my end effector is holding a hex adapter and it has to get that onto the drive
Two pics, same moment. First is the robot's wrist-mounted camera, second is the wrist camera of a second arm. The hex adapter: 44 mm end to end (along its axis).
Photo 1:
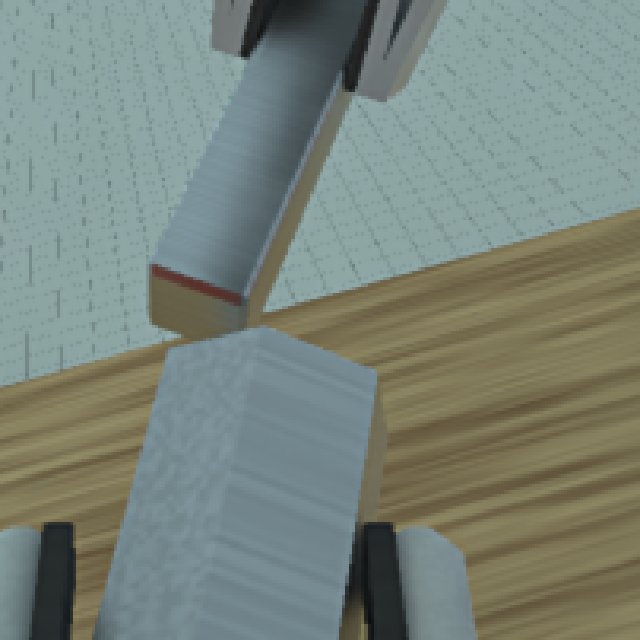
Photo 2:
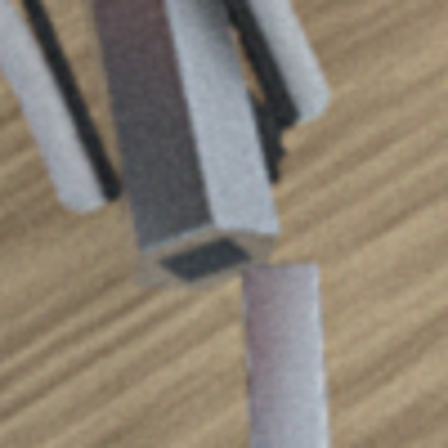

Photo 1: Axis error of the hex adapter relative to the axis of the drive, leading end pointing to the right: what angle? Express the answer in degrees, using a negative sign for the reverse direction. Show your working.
Leading end at (279, 390)
20 mm back along its center line: (231, 630)
If it were straight, that would be at (190, 617)
The difference has a component of 43.1 px to the right
At about 13.4 px/mm, that's 43.1 / 13.4 = 3.2 mm
Its tail end leans asin(3.2 / 20) = 9° that way, so its leading end points to the left
Answer: -9
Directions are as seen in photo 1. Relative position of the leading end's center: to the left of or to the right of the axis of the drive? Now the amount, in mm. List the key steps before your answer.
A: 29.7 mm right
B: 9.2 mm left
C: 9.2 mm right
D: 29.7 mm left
Leading end at (279, 390), drive at (193, 315)
Gap along the axis ≈ 3.1 mm
Pushed straight on, it lands at (291, 359)
Its miss has a component of 107.2 px to the right
Scale that way ≈ 11.6 px/mm
Offset = 107.2 / 11.6 = 9.2 mm
Answer: C
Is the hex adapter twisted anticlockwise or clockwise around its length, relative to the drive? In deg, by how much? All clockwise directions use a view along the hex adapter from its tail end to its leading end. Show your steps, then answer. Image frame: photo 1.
Across its leading end, its midline runs from (175, 348) to (381, 431)
Matched to the drive, that would run from (169, 367) to (392, 414)
So it's rolled about 20° clockwise
Answer: Clockwise, 20 degrees
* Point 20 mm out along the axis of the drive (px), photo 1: (97, 527)
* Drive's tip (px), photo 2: (279, 275)
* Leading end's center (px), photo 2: (206, 260)
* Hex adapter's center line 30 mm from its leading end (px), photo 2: (163, 60)
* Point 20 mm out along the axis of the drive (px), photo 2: (271, 132)
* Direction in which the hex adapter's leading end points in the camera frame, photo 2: [0.21, 0.90, -0.38]
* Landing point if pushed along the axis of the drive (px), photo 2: (207, 283)
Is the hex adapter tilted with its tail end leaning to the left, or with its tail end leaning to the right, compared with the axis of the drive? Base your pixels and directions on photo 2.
Left
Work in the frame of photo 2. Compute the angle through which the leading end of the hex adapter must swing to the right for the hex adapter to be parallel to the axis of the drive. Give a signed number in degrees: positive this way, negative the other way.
-9
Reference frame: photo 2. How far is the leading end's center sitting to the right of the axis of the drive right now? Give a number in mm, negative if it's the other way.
-9.1
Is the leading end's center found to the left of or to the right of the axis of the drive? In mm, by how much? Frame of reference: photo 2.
Left, 9.1 mm
